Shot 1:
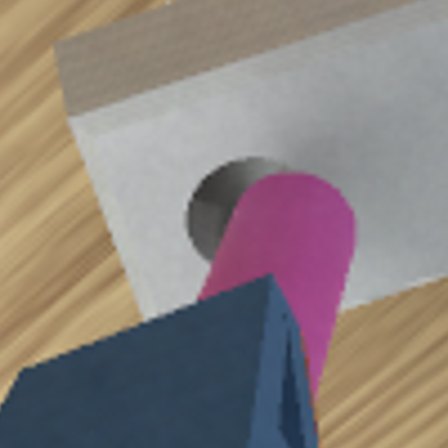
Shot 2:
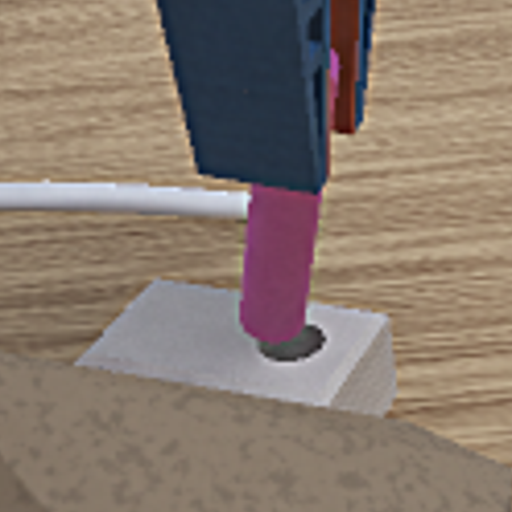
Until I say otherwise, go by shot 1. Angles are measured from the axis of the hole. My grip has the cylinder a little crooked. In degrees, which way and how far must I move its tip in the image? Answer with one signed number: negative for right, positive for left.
16°

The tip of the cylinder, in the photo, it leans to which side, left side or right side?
right

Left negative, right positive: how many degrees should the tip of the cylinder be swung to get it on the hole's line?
-16°

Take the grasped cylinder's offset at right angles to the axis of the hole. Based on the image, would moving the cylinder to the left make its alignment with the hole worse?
No

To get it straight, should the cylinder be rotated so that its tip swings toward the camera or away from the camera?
Toward the camera

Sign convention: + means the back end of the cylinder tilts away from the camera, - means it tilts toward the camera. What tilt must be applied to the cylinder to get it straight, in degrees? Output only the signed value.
+10

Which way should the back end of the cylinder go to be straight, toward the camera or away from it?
Away from the camera, by 10°.
